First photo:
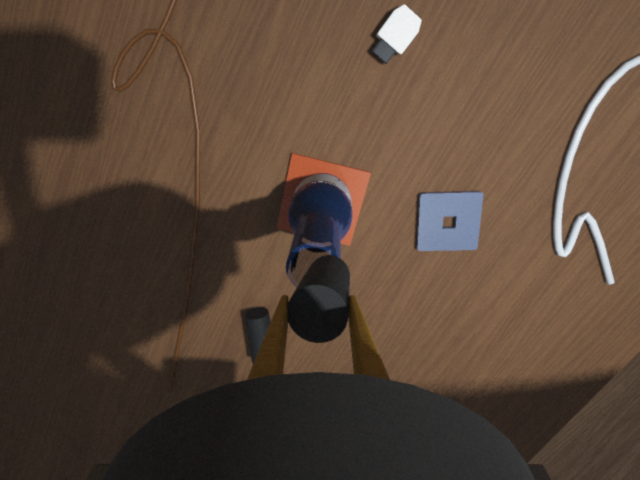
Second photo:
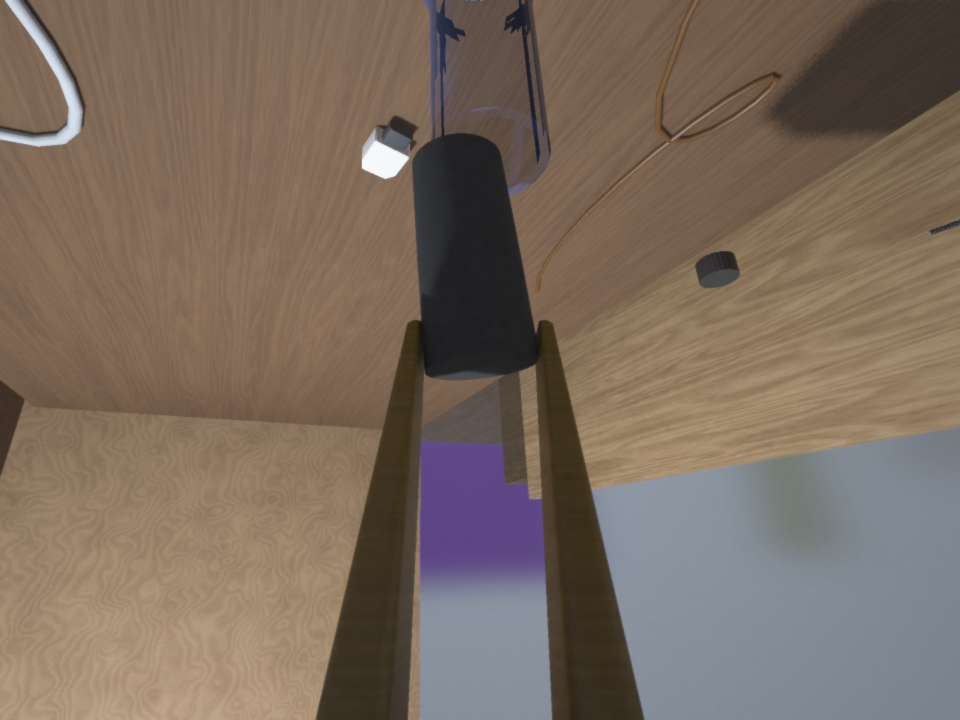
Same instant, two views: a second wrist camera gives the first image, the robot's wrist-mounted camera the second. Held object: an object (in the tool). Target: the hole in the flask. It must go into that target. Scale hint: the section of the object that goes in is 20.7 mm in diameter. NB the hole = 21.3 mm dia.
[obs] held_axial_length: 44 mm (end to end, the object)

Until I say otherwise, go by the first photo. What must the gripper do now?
Swing the object's tail end 5.1° right and 7.3° farther from the camera, pivoting on its tip. Move the object 0.0075 m left and 0.0010 m closer to the camera. Then push it straight in.
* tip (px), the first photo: (329, 275)
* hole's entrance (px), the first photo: (313, 268)
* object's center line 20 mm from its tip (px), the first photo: (324, 290)
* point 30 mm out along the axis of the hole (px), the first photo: (309, 301)
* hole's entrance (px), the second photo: (490, 158)
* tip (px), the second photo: (457, 165)
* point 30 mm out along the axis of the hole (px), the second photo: (499, 278)
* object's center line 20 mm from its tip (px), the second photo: (467, 251)
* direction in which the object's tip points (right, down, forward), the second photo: [-0.12, -0.97, 0.23]
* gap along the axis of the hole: 0.0031 m
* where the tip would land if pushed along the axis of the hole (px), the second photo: (456, 153)
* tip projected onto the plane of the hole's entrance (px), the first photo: (329, 272)
